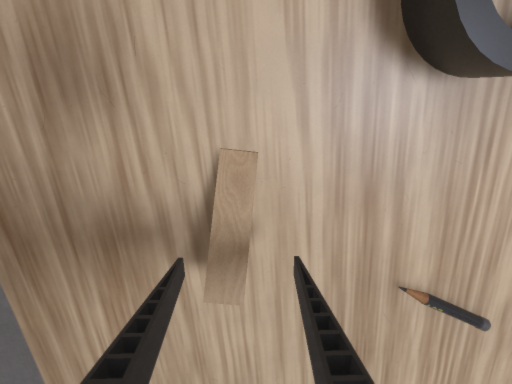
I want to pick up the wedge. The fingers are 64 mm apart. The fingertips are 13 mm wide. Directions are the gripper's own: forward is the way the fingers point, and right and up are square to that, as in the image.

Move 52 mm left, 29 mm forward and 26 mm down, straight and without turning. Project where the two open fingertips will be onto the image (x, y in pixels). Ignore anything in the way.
(123, 275) and (214, 273)

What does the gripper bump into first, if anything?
The wedge
